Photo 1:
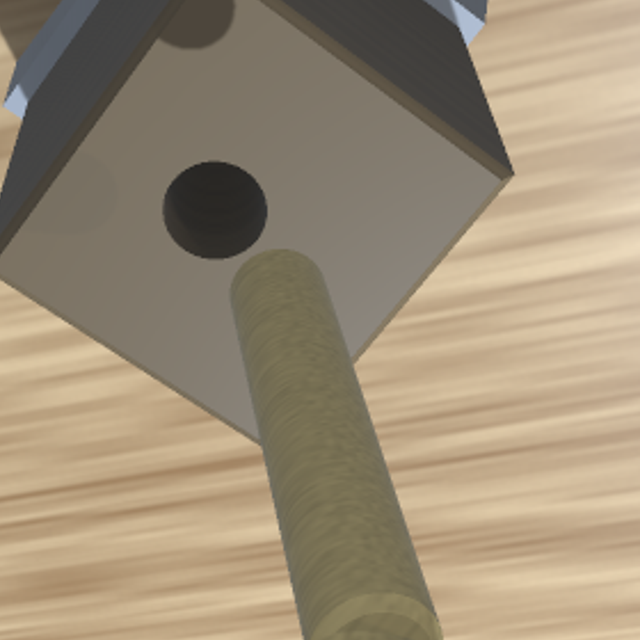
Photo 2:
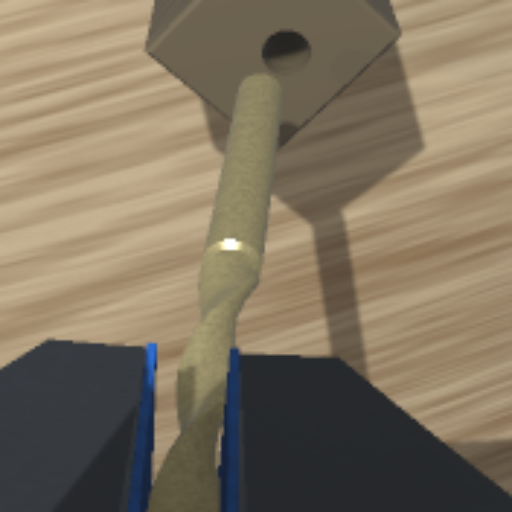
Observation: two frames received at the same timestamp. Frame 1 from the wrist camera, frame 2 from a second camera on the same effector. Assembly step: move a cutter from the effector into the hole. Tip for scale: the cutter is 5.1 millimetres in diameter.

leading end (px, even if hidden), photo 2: (261,92)
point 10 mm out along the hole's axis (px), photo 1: (213,280)
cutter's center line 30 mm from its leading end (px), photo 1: (363,603)
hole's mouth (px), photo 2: (286,52)
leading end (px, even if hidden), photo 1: (277,290)
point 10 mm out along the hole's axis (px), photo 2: (290,89)
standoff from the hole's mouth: 0.011 m
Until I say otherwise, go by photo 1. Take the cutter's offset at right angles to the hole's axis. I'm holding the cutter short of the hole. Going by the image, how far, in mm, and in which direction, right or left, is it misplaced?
3 mm, right
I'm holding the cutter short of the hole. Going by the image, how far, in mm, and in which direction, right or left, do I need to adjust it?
3 mm, left
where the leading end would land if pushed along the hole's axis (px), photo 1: (273,210)
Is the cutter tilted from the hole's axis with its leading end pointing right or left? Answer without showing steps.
left
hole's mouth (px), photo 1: (215,211)
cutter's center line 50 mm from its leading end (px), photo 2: (208,400)
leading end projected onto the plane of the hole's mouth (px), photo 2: (259,50)
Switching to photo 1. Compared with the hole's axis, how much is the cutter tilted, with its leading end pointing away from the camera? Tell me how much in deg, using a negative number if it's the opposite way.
0
